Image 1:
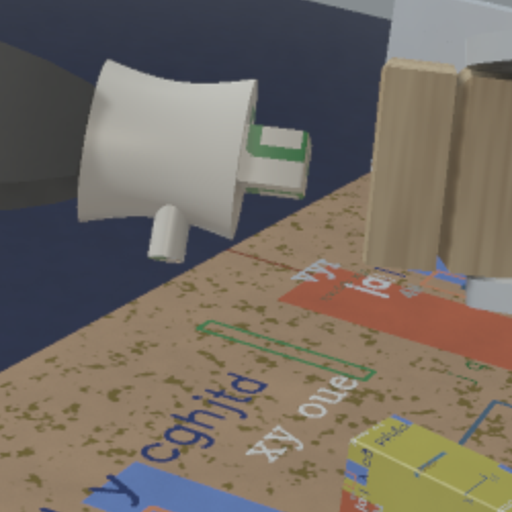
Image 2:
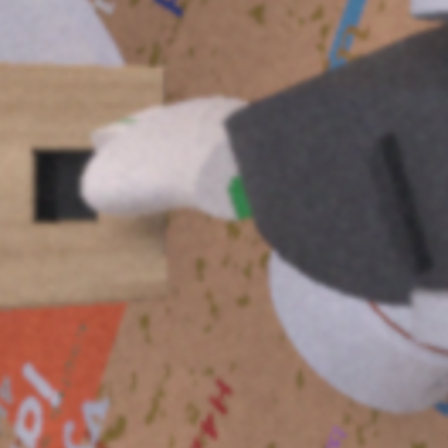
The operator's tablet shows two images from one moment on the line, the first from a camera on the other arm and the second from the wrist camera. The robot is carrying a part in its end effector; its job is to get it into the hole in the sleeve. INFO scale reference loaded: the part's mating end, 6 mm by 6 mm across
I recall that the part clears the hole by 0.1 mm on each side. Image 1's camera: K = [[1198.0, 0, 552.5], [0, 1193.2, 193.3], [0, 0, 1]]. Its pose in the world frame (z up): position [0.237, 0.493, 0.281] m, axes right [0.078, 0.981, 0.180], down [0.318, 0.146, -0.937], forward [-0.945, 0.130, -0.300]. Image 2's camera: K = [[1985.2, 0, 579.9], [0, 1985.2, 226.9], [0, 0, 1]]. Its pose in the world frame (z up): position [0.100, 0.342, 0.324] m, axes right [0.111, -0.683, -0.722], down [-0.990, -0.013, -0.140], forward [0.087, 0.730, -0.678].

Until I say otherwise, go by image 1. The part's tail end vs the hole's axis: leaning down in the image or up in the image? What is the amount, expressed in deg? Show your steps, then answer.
Tip at (306, 166)
30 mm back along its center line: (9, 129)
If it were straight, that would be at (8, 134)
The difference has a component of 5.6 px up in the image
At about 9.77 px/mm, that's 5.6 / 9.77 = 0.6 mm
Its tail end leans asin(0.6 / 30) = 1° that way, so its tip points down in the image
Answer: 1° up
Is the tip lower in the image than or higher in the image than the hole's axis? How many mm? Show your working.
Tip at (306, 166), hole at (376, 153)
Gap along the axis ≈ 7.0 mm
Pushed straight in, it lands at (373, 173)
Its miss has a component of 19.7 px down in the image
Scale that way ≈ 9.36 px/mm
Offset = 19.7 / 9.36 = 2.1 mm
Answer: 2.1 mm lower
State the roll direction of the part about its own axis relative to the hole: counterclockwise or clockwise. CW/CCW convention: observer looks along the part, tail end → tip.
counterclockwise
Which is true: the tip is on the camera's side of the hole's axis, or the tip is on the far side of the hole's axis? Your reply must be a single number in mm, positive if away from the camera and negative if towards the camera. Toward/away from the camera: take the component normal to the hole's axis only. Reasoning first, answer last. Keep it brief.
Image 1: tip at (306, 166), hole at (376, 153)
Image 2: tip at (130, 155), hole at (65, 185)
Let g be the gap along the axis, d the offset away from image 1's camera, and s the offset downward in image 1
s ≈ 2.1 mm
In image 1 it looks 7.1 mm out along the axis: 1.0 g - 0.03 d = 7.1
In image 2 it looks -2.5 mm across the axis (down is positive): 0.99 d - 0.15 s = -2.5
Solving: g = 7.0 mm, d = -2.2 mm
Answer: -2.2
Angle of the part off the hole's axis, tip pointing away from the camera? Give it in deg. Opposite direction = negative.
0
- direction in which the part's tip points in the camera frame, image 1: [0.99, 0.12, 0.11]
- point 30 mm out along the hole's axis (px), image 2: (287, 186)
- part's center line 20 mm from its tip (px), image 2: (277, 155)
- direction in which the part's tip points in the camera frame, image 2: [-0.70, -0.03, 0.71]
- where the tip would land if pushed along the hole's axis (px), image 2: (84, 155)
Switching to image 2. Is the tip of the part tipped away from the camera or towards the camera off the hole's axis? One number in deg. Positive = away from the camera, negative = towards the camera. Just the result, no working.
1
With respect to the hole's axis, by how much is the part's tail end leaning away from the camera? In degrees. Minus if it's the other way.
-1
